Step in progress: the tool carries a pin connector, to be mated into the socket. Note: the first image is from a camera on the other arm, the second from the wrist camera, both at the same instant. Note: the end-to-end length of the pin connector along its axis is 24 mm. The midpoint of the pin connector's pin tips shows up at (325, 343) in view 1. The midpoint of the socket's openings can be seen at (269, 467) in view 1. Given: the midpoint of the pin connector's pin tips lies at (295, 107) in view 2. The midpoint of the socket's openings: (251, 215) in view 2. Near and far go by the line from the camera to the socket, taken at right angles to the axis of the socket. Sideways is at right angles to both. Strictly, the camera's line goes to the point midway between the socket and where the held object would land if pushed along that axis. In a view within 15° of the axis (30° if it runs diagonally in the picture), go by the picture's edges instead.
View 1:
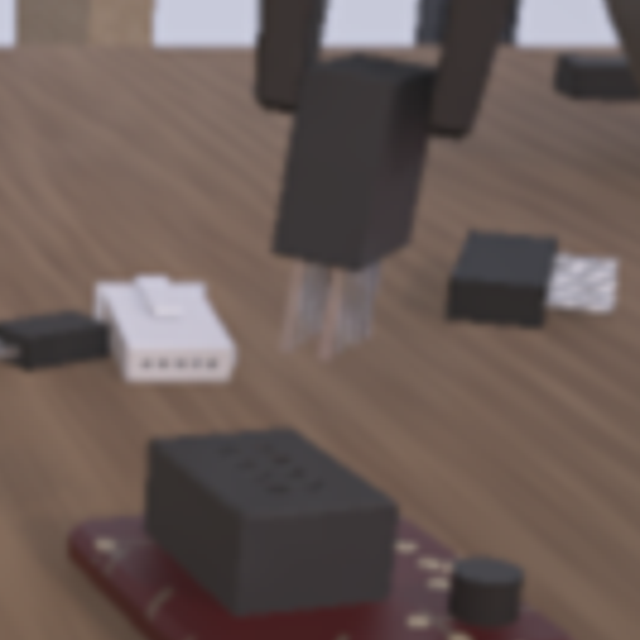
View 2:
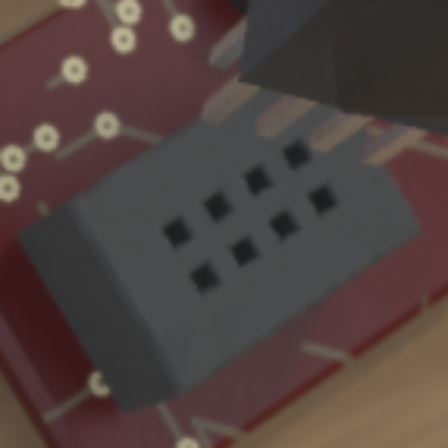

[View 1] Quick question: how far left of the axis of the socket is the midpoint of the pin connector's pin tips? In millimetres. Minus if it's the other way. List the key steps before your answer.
Tip at (325, 343), socket at (269, 467)
Gap along the axis ≈ 11.1 mm
Pushed straight in, it lands at (314, 461)
Its miss has a component of 44.4 px right
Scale that way ≈ 11.14 px/mm
Offset = 44.4 / 11.14 = 4.0 mm
Answer: -4.0
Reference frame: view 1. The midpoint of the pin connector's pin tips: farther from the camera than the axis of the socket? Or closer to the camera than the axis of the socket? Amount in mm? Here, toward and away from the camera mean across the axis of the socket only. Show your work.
View 1: tip at (325, 343), socket at (269, 467)
View 2: tip at (295, 107), socket at (251, 215)
Let g be the gap along the axis, d the offset away from view 1's camera, and s the offset to the right in view 1
s ≈ 4.0 mm
In view 1 it looks 11.3 mm out along the axis: 0.95 g + 0.32 d = 11.3
In view 2 it looks 4.8 mm out along the axis: 0.53 g - 0.8 d + 0.29 s = 4.8
Solving: g = 11.0 mm, d = 2.7 mm
Answer: farther, 2.7 mm
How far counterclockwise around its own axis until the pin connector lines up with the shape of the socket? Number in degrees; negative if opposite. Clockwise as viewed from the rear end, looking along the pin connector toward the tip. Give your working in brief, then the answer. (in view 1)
Across its tip, its midline runs from (301, 337) to (349, 348)
Matched to the socket, that would run from (302, 342) to (348, 344)
So it's rolled about 44° clockwise
Answer: 44
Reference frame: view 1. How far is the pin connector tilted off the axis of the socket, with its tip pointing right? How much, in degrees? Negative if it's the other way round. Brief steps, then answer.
Tip at (325, 343)
20 mm back along its center line: (365, 116)
If it were straight, that would be at (345, 114)
The difference has a component of 20.1 px right
At about 11.89 px/mm, that's 20.1 / 11.89 = 1.7 mm
Its rear end leans asin(1.7 / 20) = 5° that way, so its tip points left
Answer: -5
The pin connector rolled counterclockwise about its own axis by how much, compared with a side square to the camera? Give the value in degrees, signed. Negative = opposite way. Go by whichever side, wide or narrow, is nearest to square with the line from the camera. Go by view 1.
-16
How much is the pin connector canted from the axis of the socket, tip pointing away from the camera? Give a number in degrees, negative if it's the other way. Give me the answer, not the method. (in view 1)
-1
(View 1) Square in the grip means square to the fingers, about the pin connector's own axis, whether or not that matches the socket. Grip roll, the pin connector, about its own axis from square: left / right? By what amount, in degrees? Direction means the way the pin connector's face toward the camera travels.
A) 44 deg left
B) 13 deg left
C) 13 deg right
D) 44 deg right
B
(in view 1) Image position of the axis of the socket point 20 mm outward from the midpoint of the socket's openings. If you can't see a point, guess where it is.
(287, 247)
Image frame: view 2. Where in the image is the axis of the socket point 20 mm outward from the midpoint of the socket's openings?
(433, 127)
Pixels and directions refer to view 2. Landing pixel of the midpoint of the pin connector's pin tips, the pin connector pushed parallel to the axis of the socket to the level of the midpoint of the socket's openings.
(208, 158)
